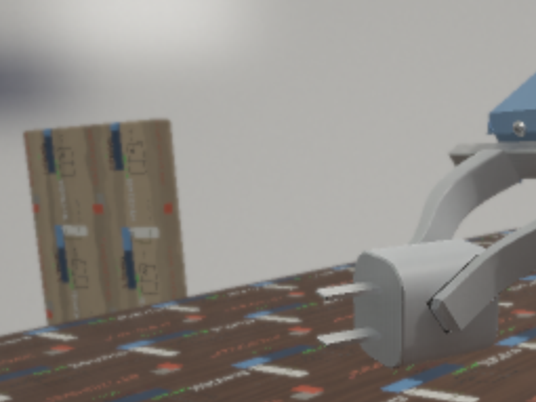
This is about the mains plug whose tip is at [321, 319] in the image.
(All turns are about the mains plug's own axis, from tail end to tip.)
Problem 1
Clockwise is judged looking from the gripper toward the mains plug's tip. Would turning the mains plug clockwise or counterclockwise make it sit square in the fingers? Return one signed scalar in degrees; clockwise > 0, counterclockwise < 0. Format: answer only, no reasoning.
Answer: 8
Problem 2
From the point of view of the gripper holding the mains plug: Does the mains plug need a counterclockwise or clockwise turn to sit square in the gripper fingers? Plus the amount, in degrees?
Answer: 8° clockwise
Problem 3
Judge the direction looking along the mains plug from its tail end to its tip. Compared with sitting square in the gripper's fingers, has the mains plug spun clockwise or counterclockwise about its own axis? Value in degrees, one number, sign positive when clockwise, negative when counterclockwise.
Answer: -8
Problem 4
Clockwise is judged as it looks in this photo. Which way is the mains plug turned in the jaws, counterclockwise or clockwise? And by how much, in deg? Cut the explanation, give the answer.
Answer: 8° clockwise
